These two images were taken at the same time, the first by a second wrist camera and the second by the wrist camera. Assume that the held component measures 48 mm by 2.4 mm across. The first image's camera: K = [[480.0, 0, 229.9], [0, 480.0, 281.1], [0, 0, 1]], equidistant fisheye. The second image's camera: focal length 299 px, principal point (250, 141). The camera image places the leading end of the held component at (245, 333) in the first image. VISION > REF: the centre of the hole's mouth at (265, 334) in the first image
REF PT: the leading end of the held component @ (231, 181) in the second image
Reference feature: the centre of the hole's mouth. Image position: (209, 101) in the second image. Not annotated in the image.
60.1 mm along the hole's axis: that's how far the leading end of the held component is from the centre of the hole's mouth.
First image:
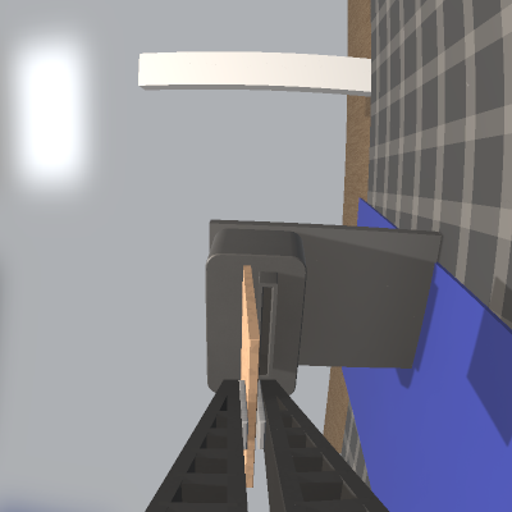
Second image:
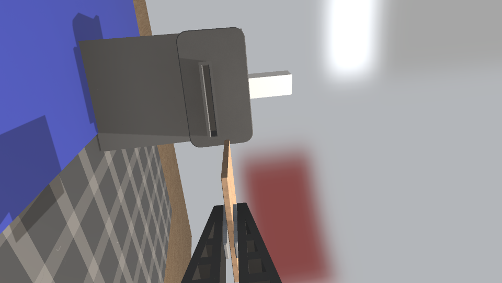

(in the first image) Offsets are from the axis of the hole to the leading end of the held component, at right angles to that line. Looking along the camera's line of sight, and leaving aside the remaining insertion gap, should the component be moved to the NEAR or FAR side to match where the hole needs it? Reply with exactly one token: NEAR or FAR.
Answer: FAR
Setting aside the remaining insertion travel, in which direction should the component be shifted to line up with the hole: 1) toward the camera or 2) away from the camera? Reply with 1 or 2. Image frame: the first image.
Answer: 2
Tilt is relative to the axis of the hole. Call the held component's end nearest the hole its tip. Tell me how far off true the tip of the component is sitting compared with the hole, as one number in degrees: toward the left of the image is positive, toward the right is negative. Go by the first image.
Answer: 5.0°
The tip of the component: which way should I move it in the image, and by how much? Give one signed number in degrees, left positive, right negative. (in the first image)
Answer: -5.0°
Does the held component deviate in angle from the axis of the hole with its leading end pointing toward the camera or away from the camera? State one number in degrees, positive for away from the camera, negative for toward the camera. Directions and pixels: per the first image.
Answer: 3.5
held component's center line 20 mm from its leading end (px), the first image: (247, 365)
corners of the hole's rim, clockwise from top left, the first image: (263, 288), (272, 288), (267, 375), (259, 375)
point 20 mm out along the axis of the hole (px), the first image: (264, 358)
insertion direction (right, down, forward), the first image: [0.08, -0.43, 0.90]
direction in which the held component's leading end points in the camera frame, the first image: [0.00, -0.38, 0.92]
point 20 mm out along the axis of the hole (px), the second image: (209, 105)
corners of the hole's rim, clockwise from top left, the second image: (202, 65), (208, 65), (216, 135), (211, 136)
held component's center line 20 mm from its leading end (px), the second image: (231, 199)
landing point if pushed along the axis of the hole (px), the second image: (225, 151)
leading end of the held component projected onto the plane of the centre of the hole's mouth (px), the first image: (253, 261)
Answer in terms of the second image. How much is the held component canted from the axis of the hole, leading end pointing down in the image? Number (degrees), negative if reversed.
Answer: -3.8
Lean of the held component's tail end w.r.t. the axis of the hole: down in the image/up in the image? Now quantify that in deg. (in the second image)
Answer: 3.8° down
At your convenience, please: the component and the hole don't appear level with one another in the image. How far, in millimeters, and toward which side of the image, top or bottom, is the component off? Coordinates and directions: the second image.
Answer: Toward the bottom, 36.8 mm
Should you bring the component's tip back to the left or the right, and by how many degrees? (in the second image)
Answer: The left, 4.8°
